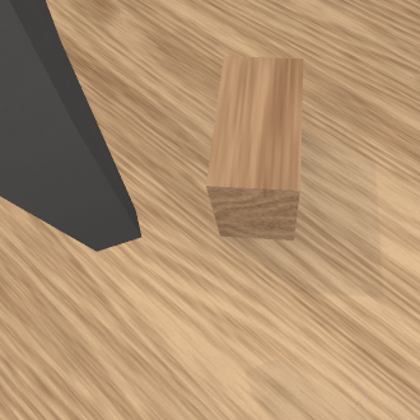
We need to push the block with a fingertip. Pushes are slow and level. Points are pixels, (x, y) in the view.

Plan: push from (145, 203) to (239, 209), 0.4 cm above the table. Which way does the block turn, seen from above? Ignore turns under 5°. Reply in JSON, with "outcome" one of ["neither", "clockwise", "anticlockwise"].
{"outcome": "anticlockwise"}
